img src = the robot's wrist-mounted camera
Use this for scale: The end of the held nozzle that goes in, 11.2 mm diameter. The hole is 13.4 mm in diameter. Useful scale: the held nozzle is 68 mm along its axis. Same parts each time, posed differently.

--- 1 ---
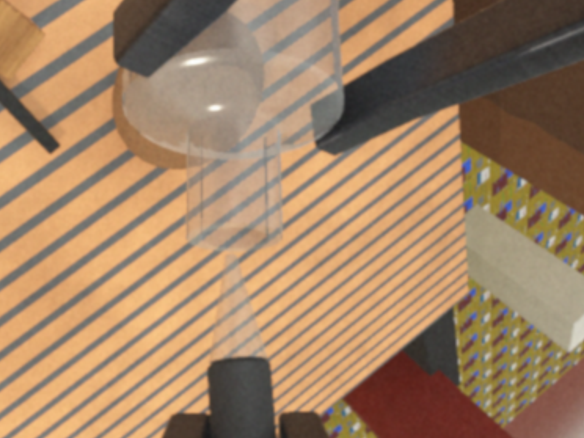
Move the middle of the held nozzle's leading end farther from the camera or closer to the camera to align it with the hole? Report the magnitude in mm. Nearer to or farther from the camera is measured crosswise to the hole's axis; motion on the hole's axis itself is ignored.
closer, 2.4 mm
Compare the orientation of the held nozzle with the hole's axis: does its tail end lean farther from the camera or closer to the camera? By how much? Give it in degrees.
closer, 2°
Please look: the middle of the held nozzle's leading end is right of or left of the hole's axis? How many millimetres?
left, 0.8 mm
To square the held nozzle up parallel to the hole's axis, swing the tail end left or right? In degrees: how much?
left, 4°
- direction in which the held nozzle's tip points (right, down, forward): [-0.07, -0.95, 0.29]
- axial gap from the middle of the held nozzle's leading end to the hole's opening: 2.8 mm

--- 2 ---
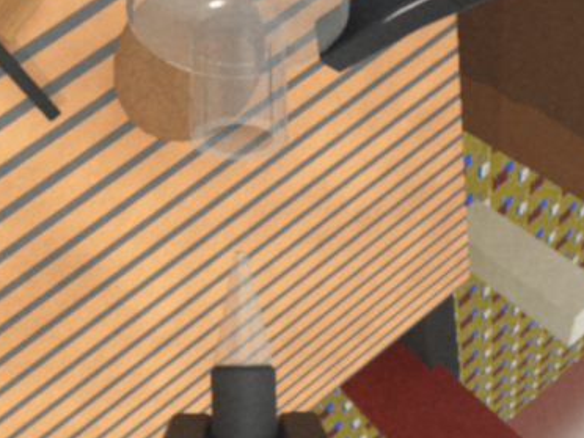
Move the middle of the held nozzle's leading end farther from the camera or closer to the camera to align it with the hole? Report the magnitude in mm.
closer, 2.2 mm
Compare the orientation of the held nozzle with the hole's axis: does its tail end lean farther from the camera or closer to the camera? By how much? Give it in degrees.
farther, 9°
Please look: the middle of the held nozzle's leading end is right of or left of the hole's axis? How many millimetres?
0.0 mm
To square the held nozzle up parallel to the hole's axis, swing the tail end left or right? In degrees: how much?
left, 1°
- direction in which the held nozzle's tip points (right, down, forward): [-0.03, -0.99, 0.11]
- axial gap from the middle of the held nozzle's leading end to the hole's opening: 22.2 mm

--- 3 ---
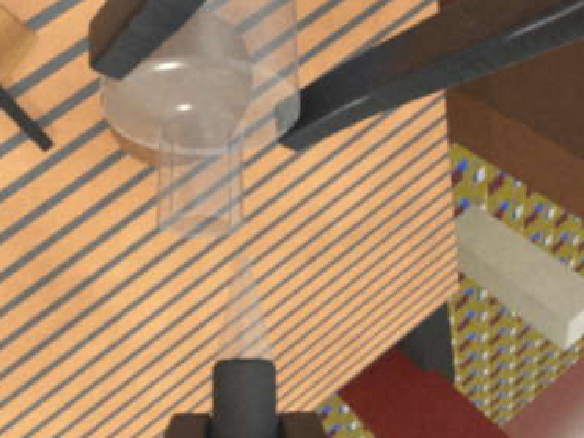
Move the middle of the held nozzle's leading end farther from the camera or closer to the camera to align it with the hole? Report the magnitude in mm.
farther, 12.0 mm
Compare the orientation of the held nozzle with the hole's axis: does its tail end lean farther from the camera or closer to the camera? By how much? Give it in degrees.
0°
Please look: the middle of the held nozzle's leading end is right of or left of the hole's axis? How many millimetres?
right, 8.9 mm
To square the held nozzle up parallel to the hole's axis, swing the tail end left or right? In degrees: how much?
0°
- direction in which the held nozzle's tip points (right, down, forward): [-0.01, -0.96, 0.26]
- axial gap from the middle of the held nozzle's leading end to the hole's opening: 10.0 mm

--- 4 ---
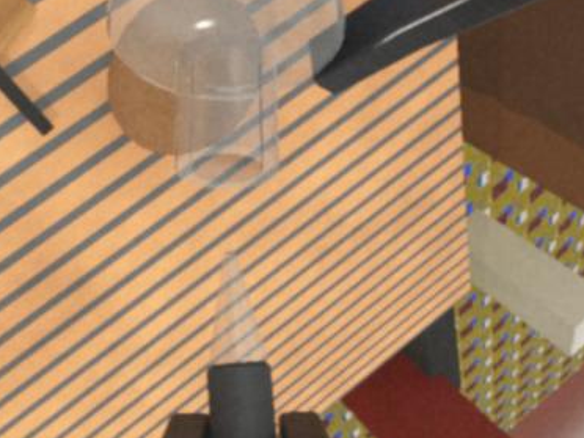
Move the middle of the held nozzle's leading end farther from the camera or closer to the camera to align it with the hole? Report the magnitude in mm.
closer, 10.9 mm
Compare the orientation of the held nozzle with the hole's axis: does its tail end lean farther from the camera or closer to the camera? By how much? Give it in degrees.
farther, 5°
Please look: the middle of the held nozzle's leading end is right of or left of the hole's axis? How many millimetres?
right, 0.4 mm
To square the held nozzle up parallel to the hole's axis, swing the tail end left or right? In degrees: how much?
left, 4°
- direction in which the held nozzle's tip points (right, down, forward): [-0.08, -0.98, 0.18]
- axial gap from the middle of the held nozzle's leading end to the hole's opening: 12.7 mm

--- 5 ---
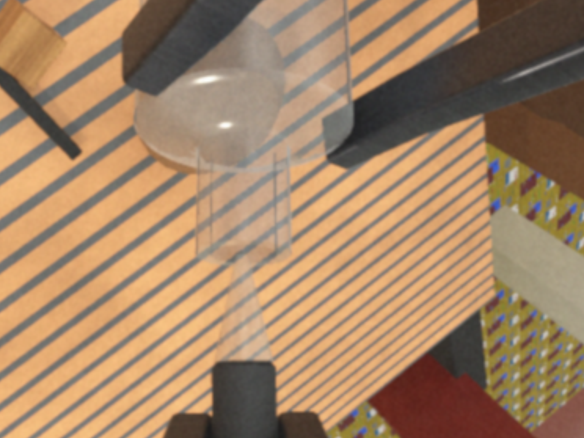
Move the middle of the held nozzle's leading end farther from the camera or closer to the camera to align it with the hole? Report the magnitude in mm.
farther, 1.8 mm
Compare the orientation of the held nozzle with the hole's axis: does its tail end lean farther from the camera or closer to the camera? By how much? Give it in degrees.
farther, 3°
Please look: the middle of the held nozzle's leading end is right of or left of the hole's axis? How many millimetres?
left, 0.3 mm
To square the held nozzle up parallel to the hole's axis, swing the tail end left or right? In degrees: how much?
left, 1°
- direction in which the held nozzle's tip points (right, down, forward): [-0.02, -0.98, 0.22]
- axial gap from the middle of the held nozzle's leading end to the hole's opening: 0.2 mm

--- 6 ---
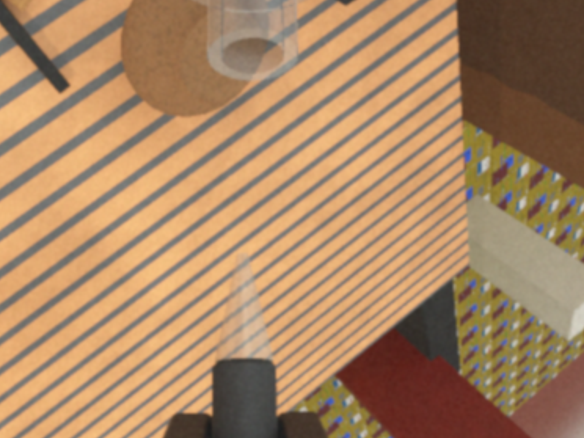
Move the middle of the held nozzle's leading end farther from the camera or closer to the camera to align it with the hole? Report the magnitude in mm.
closer, 3.4 mm
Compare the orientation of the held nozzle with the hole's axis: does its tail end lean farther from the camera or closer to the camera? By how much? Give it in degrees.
0°
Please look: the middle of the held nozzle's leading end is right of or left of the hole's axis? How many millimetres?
left, 2.7 mm
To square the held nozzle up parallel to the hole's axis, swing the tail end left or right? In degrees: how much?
0°
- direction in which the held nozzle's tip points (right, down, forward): [-0.01, -0.96, 0.26]
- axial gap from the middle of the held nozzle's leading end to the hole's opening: 42.4 mm

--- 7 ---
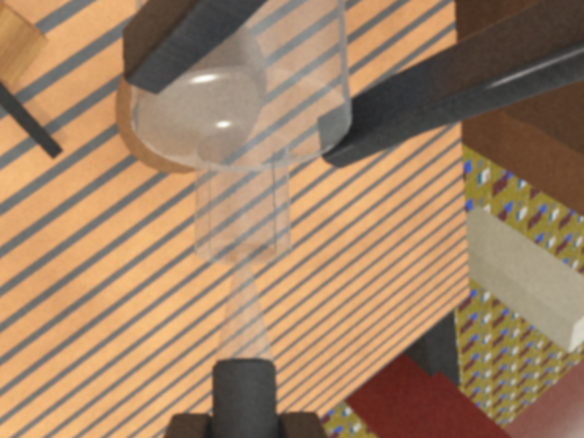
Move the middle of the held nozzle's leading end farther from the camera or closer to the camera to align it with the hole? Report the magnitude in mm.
0.0 mm
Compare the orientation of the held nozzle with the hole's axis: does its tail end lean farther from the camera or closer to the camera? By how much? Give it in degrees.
0°
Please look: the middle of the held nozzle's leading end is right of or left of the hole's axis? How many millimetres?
0.0 mm
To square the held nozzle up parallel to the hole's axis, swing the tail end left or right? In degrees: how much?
0°
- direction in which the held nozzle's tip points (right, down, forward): [-0.01, -0.96, 0.26]
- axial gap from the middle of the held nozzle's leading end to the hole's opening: 0.1 mm

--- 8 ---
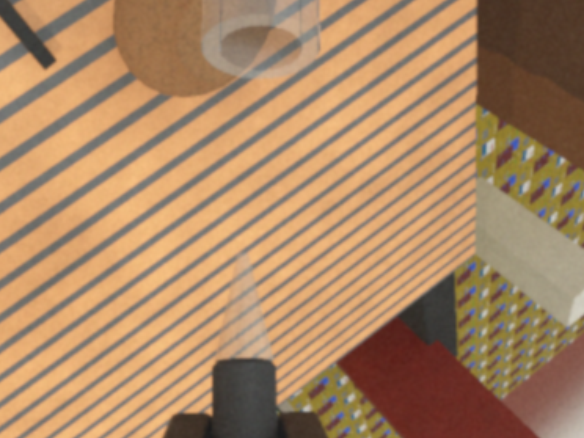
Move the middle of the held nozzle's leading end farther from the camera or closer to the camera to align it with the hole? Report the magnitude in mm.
closer, 31.2 mm
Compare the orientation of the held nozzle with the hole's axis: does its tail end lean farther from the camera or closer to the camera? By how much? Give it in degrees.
closer, 2°
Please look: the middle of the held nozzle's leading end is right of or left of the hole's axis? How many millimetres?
left, 2.8 mm
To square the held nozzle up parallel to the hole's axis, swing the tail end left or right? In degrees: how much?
left, 1°
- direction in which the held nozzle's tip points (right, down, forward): [-0.01, -0.96, 0.26]
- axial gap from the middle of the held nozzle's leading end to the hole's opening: 26.4 mm
